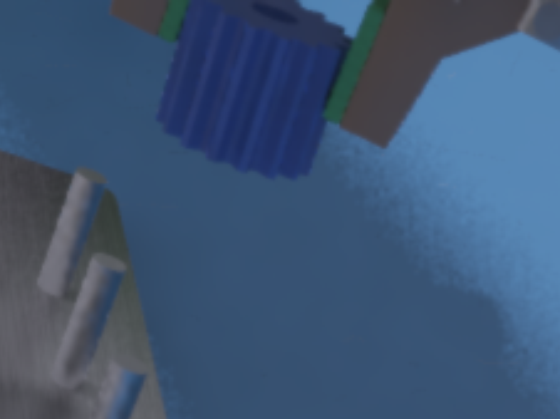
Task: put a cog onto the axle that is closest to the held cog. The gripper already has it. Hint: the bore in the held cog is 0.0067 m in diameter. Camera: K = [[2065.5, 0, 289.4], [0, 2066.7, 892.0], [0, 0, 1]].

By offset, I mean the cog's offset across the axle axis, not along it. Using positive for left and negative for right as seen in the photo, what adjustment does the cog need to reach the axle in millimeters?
+2 mm
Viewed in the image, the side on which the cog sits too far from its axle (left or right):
Right
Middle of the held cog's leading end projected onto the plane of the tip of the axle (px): (146, 370)
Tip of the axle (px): (130, 363)
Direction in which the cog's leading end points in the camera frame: [-0.32, 0.76, 0.57]
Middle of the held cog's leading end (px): (233, 143)
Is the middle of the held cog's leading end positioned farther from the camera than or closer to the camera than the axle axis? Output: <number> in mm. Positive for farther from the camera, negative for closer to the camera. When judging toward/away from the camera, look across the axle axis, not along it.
0
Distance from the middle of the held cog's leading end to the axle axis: 2 mm
